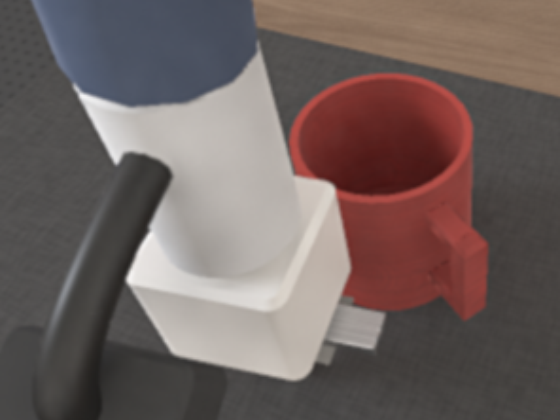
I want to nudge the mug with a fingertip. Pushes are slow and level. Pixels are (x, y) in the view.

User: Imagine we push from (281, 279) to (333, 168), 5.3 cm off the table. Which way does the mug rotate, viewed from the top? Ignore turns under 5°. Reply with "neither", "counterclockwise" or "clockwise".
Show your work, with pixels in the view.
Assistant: In the view, it goes mostly up.
The center of mass is at (396, 209). Projected to the push's height, it's at (394, 184).
The push's line passes left of the center of mass.
Pushing up, left of the center of mass, turns it clockwise.
Answer: clockwise
